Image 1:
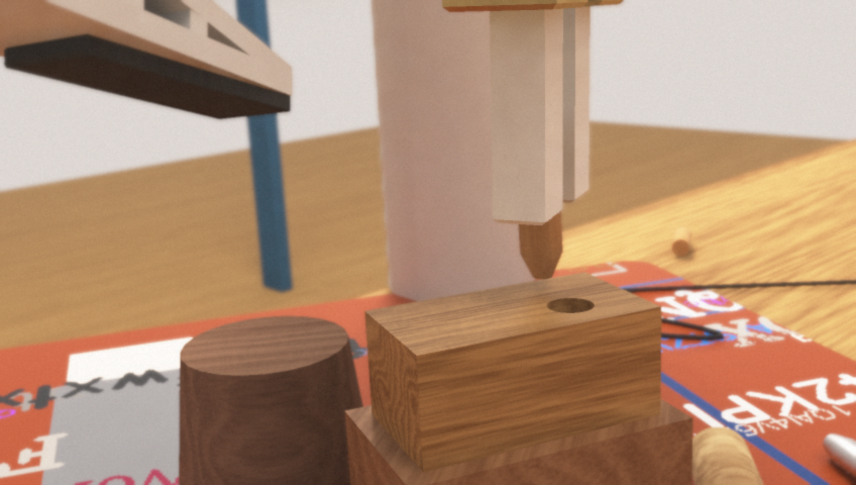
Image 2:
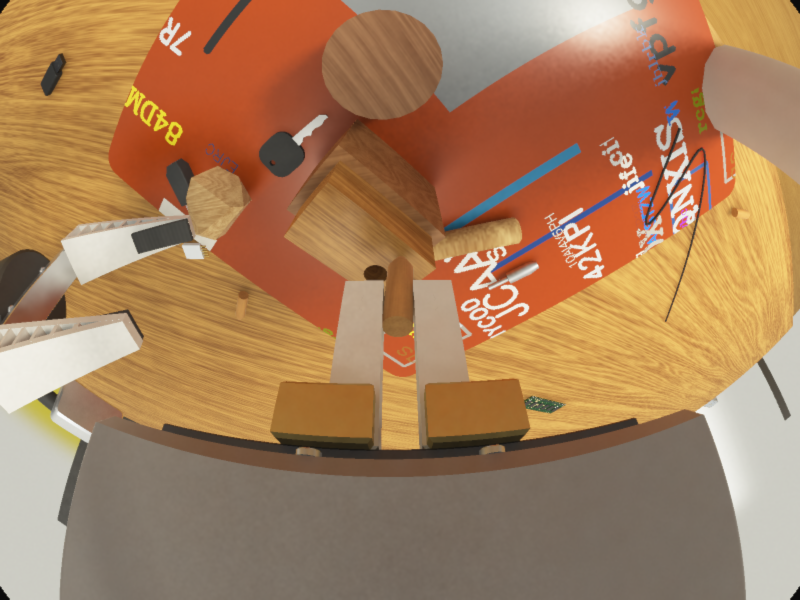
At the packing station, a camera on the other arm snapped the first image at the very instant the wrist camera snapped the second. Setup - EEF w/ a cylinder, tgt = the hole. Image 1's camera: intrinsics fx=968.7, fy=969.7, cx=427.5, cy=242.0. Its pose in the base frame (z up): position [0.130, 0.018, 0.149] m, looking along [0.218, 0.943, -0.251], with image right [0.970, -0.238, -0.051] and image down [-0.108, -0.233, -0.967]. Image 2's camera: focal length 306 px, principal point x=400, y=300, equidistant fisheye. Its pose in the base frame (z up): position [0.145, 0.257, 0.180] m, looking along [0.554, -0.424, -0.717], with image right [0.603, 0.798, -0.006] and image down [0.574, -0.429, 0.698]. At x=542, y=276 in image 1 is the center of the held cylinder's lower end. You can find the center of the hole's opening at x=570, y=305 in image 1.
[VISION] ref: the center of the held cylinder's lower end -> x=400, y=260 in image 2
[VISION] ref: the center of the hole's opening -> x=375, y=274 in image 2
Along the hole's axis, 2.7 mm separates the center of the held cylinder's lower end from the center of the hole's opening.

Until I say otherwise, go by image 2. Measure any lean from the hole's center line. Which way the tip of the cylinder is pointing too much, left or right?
It points too much to the right.
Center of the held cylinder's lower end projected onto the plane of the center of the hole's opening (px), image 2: x=401, y=256
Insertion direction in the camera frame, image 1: [0.05, 0.97, 0.25]

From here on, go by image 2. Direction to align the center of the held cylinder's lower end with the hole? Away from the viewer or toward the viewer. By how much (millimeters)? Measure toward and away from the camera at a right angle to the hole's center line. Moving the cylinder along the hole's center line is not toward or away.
10 mm away

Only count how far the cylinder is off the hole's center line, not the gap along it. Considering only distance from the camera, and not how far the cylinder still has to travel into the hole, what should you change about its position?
Move it farther from the camera
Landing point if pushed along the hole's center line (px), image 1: x=543, y=287

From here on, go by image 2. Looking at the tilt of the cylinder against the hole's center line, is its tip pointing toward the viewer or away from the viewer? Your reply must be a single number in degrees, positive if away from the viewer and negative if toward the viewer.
1
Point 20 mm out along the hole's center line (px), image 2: x=372, y=309
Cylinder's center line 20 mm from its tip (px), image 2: x=399, y=295
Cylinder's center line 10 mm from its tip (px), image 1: x=540, y=233
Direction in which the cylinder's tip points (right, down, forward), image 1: [0.08, 0.96, 0.27]
